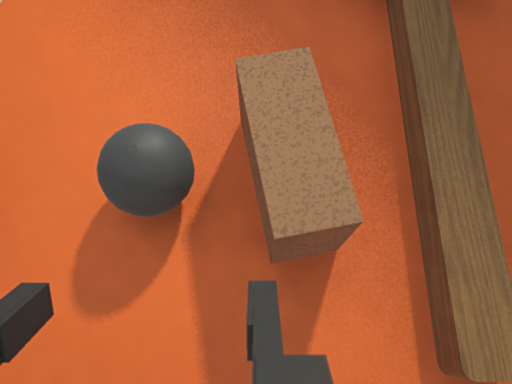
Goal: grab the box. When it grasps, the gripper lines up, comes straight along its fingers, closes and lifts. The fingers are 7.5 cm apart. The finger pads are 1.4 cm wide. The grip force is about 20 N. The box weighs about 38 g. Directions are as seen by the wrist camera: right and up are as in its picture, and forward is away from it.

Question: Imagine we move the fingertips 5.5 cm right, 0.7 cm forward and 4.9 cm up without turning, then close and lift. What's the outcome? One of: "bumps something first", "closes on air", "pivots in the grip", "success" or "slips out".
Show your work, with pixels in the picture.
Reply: Open fingertips: (199, 169) and (387, 167)
Their height above the table: 5.3 cm
Way in: clear.
The fingers overlap it by 0.5 cm from their tips.
Width at the pads: 3.5 cm
Once gripped, the pads press on it about 10° from head-on.
Weight: about 38 g
Center of mass: (289, 160)
The pads can hold that.
Answer: success
